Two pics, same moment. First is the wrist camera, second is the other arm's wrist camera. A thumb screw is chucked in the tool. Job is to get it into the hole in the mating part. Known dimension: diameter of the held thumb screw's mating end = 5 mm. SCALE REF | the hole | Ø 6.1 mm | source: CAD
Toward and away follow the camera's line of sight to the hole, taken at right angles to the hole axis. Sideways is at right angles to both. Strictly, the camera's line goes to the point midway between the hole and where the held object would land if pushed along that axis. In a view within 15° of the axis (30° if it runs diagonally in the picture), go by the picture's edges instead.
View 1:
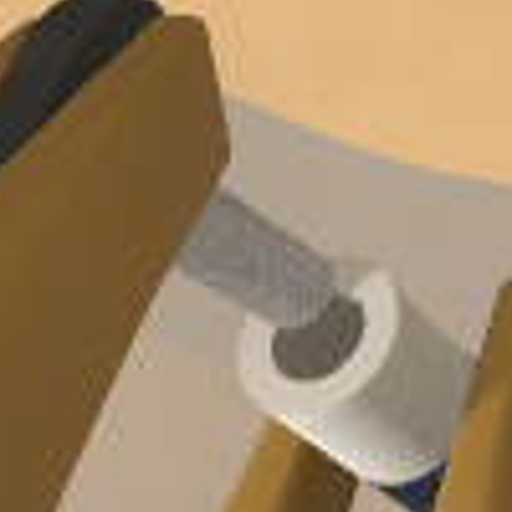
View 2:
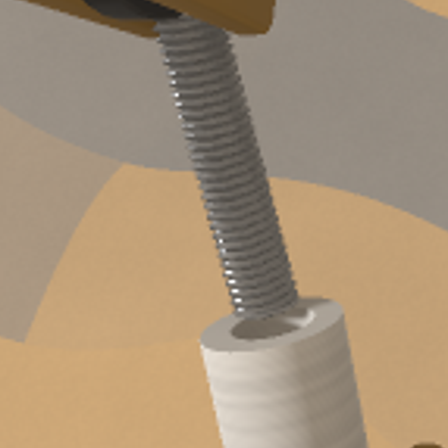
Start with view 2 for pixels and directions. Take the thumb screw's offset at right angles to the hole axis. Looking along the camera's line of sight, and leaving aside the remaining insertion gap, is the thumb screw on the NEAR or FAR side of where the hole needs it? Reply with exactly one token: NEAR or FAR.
FAR

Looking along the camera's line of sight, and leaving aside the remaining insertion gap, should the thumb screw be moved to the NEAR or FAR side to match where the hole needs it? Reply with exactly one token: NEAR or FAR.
NEAR

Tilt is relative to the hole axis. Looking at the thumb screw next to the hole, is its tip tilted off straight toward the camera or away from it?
Its tip is tilted off away from the camera.

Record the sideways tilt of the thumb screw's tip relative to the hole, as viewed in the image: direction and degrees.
Right, 3°

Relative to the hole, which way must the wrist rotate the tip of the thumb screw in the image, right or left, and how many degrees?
Left, 3 degrees
